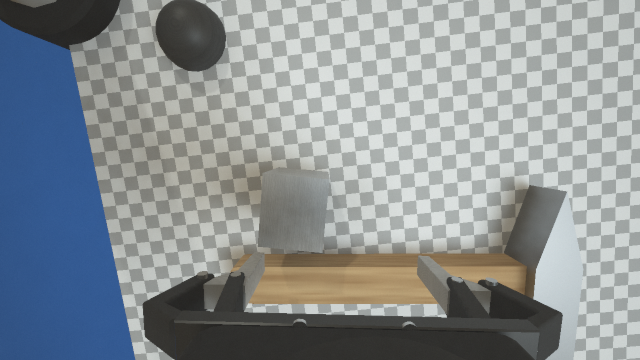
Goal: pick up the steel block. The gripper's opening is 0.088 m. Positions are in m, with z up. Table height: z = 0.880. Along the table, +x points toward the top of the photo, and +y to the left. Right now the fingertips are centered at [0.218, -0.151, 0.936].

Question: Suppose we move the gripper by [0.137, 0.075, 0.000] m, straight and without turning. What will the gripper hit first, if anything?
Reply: Nothing
